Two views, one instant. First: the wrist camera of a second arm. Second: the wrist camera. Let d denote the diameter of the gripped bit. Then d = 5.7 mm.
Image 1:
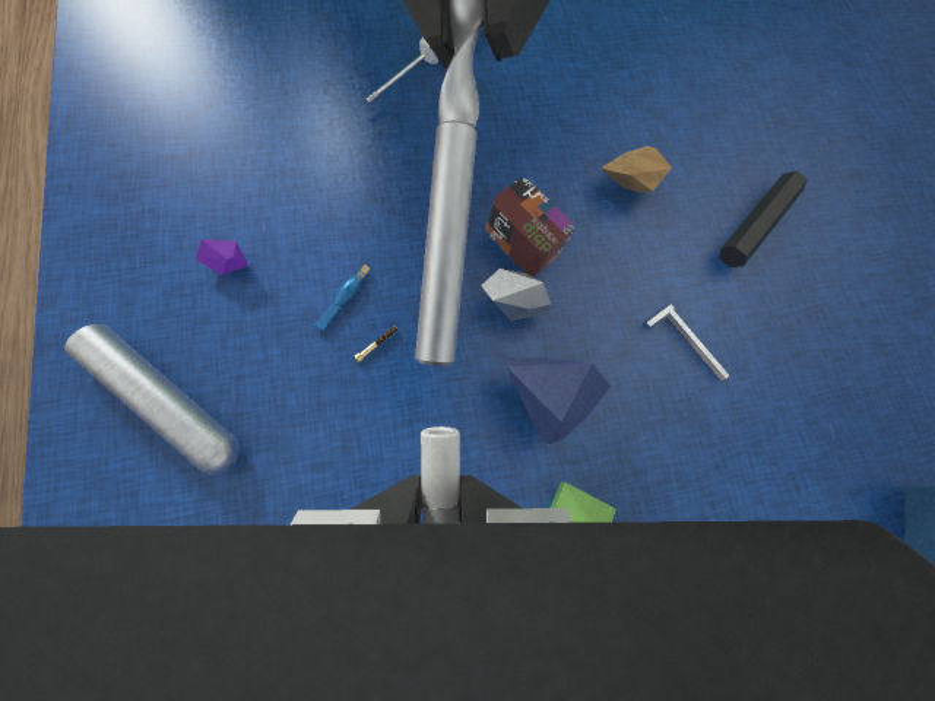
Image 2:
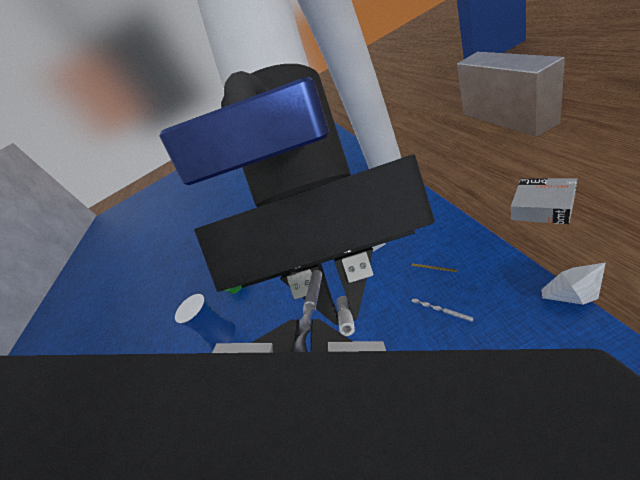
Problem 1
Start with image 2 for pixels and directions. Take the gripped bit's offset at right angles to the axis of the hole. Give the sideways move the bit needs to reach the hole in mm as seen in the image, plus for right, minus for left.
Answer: +15.1 mm
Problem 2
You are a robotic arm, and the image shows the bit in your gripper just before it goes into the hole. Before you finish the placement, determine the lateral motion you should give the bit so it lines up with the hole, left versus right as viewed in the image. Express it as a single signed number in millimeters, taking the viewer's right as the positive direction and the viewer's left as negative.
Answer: +15.1 mm
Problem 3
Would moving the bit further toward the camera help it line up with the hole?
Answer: No
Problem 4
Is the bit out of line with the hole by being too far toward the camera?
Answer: Yes
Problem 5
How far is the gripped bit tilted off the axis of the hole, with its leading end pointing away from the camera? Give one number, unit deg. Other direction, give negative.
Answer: -2
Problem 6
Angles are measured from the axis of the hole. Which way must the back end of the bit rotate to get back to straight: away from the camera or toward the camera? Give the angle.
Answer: Toward the camera, 2°
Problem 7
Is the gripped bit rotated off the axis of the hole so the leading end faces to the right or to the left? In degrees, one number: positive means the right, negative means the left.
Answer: +6
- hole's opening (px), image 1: [440, 431]
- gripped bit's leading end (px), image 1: [434, 363]
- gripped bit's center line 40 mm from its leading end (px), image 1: [462, 76]
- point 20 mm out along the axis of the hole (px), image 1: [439, 357]
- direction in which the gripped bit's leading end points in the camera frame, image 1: [-0.10, 0.99, 0.07]
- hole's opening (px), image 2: [347, 329]
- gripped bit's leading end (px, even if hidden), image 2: [317, 274]
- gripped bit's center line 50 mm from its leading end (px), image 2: [304, 331]
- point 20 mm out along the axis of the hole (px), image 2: [349, 348]
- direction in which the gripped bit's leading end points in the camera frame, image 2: [0.09, -0.35, 0.93]
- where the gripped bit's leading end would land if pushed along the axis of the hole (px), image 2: [317, 258]
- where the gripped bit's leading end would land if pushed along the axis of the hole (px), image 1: [436, 527]
